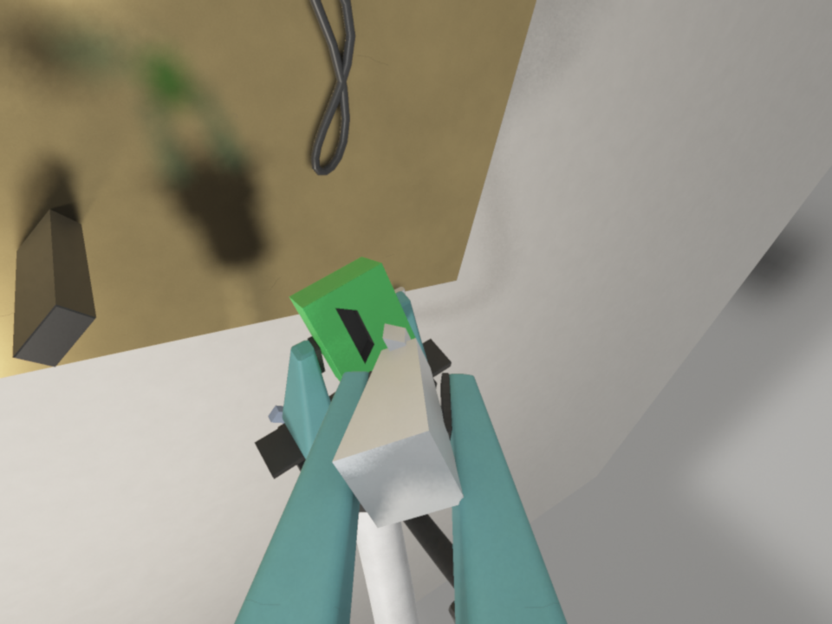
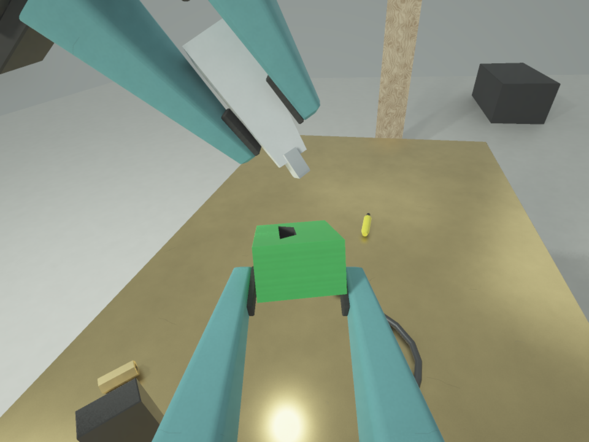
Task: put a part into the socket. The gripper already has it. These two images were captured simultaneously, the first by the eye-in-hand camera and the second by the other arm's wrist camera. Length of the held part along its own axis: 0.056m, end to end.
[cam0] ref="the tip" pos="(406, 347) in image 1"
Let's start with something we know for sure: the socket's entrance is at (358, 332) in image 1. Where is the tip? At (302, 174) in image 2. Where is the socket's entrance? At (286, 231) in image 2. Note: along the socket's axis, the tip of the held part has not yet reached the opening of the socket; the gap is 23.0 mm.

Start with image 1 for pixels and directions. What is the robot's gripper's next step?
Tilt the part's tail end 27° right and 12° up in the image, pivoting on its tip. Shift the part 8.3 mm left. Then slide it straight in.
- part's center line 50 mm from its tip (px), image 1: (402, 462)
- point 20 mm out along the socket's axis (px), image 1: (379, 348)
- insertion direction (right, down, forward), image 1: [-0.47, -0.23, 0.85]
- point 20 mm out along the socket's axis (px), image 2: (283, 182)
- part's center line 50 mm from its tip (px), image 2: (225, 56)
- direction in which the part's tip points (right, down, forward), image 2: [0.55, 0.81, 0.19]
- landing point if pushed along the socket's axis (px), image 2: (305, 231)
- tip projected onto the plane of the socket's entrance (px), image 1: (379, 330)
